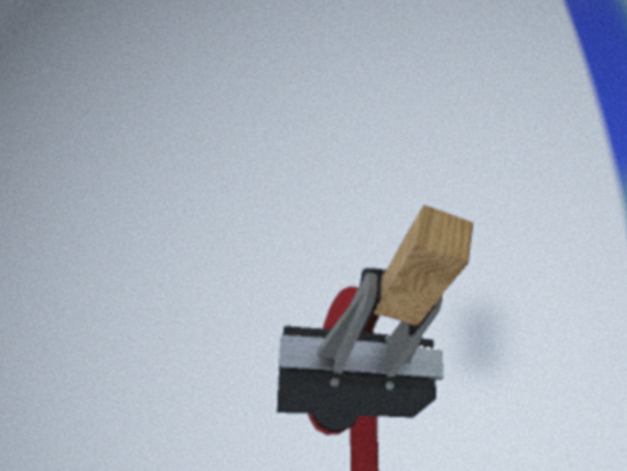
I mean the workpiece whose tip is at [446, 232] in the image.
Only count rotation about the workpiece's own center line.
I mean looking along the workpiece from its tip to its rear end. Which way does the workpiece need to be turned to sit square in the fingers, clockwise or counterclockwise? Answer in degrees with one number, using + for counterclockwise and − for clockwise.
10
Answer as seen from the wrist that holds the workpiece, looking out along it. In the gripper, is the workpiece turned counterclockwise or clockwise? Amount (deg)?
Counterclockwise, 10 degrees
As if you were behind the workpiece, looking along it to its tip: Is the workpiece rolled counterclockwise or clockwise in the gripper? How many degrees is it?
Counterclockwise, 10 degrees
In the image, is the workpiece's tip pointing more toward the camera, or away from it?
Toward
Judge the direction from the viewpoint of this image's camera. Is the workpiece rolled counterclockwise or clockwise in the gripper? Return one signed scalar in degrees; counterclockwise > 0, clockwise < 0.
-10
